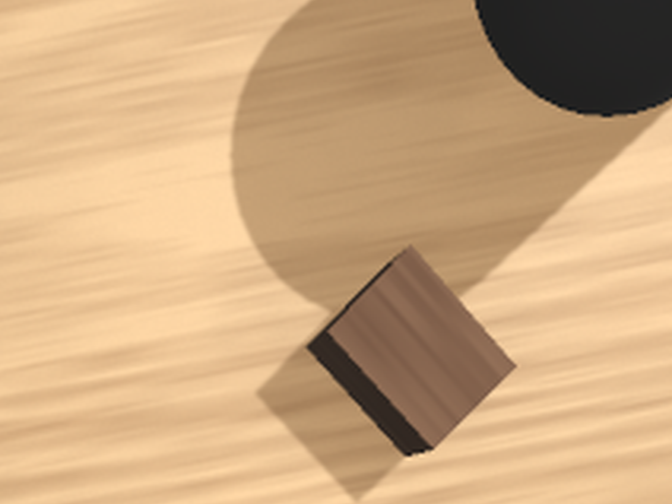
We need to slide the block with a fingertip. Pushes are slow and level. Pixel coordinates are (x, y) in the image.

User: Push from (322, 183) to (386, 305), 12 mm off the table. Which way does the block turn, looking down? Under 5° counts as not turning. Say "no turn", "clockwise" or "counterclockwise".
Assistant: no turn
